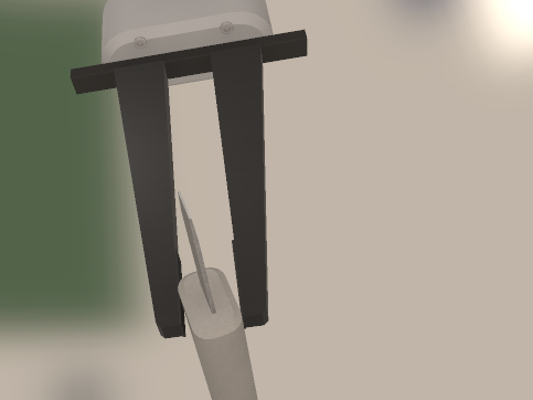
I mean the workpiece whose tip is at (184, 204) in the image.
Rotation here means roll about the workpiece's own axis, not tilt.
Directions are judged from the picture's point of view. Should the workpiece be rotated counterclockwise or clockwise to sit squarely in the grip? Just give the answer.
clockwise

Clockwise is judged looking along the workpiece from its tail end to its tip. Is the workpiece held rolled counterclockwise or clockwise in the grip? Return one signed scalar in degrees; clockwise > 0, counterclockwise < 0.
13.8
